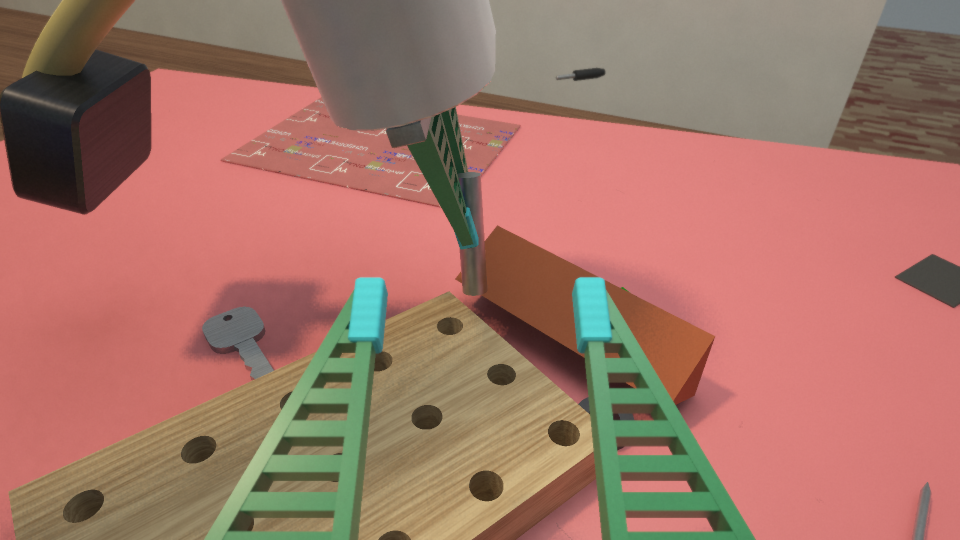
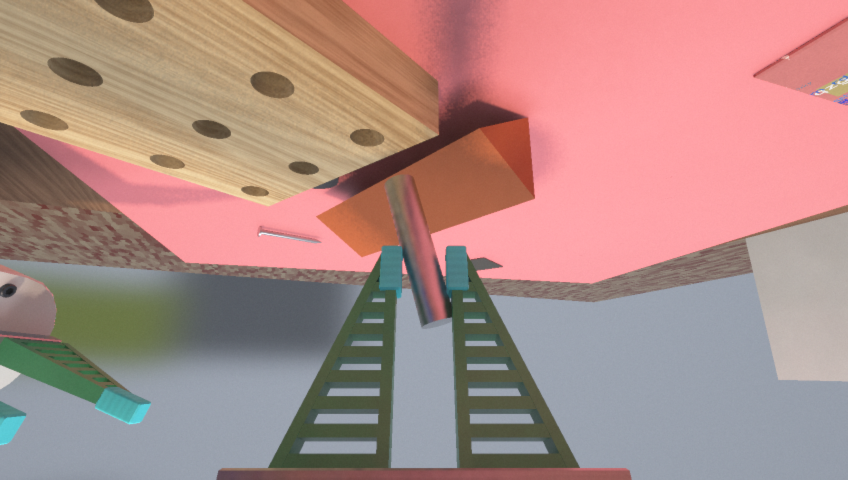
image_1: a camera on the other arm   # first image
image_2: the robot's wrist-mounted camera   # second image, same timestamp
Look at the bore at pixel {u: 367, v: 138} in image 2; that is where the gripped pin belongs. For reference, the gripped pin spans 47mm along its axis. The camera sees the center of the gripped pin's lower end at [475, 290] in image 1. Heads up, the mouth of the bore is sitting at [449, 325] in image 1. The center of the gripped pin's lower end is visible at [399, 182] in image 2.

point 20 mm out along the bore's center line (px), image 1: [449, 286]
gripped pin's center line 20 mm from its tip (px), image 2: [414, 238]
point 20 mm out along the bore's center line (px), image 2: [364, 197]
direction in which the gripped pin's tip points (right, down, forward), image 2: [-0.26, -0.90, 0.36]
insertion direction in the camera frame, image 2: [0.00, -0.96, 0.29]
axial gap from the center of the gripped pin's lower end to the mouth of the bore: 10.7 mm
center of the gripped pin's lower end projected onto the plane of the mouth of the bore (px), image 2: [399, 153]
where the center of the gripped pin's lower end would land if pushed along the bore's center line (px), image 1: [474, 310]
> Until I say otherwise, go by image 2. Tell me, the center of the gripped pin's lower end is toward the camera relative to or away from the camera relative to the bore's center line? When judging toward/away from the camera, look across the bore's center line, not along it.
away
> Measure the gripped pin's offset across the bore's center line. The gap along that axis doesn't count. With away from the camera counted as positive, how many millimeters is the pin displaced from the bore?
8.5 mm
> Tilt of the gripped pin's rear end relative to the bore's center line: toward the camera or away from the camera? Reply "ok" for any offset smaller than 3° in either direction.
toward
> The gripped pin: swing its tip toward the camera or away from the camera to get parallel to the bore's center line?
toward
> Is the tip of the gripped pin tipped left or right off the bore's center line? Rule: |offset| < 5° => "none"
left
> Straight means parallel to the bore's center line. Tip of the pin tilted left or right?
Left
